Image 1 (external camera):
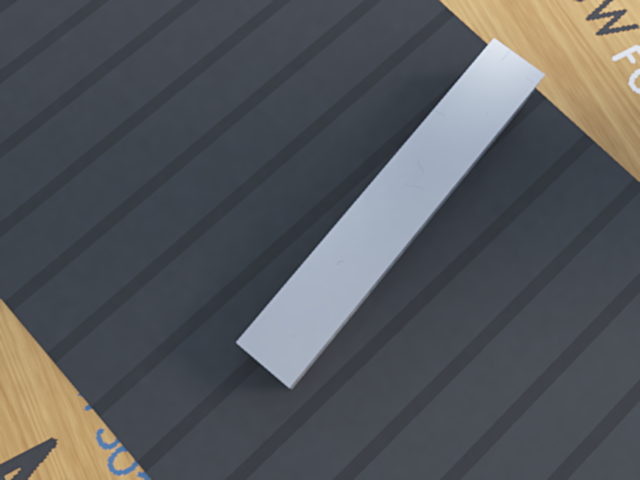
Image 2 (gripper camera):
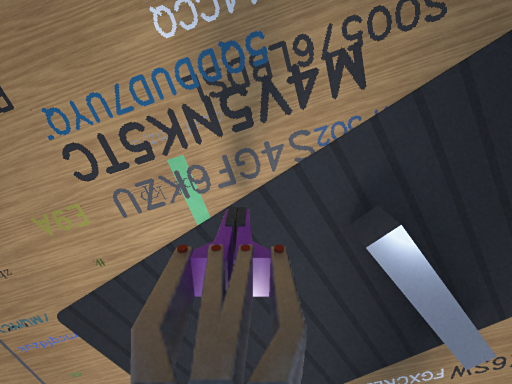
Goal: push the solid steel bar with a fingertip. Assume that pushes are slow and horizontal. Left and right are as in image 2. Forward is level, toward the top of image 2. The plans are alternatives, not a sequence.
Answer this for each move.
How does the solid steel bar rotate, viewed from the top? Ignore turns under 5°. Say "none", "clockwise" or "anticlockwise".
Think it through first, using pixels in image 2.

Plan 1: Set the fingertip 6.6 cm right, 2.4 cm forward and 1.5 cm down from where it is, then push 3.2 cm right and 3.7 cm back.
Center of mass: [424, 292]
Path: [336, 180] to [373, 228]
The line of the push goes through the center of mass.
That leaves almost no lever to turn it.
Answer: none

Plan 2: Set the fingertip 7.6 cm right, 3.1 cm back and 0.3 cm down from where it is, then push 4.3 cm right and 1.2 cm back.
Center of mass: [424, 292]
Path: [346, 259] to [402, 273]
Looking along the push, its line passes 1.5 cm left of the center of mass.
Pushing on the left turns it clockwise.
Answer: clockwise

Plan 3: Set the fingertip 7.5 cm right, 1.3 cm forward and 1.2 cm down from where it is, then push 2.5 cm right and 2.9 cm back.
Center of mass: [424, 292]
Path: [349, 197] to [378, 234]
The line of the push goes through the center of mass.
That leaves almost no lever to turn it.
Answer: none

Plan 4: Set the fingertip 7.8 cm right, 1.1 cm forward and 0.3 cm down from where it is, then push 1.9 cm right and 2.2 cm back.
Center of mass: [424, 292]
Path: [358, 206] to [381, 235]
The line of the push goes through the center of mass.
That leaves almost no lever to turn it.
Answer: none
